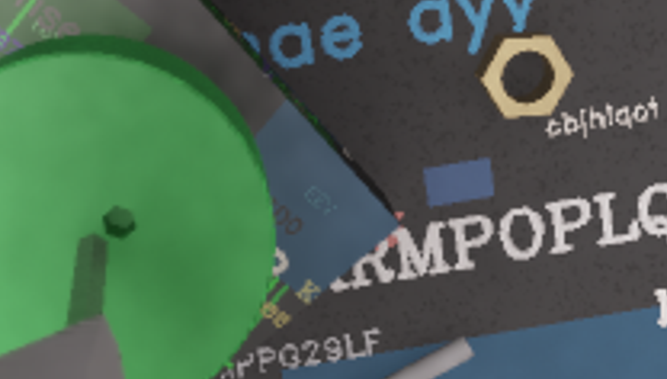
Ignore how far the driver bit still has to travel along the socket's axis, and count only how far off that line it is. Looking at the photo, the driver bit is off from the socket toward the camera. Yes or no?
No

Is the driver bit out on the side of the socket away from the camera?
Yes

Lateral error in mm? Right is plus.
-3 mm

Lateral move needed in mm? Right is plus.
3 mm

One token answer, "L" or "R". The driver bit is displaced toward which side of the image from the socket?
L

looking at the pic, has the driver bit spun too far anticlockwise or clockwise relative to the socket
clockwise

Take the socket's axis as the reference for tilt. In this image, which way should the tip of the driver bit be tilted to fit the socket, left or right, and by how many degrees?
Right, 3.0 degrees

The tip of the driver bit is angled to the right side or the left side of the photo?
It is angled to the left side.

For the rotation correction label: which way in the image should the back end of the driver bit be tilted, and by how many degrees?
Left, 3.0°
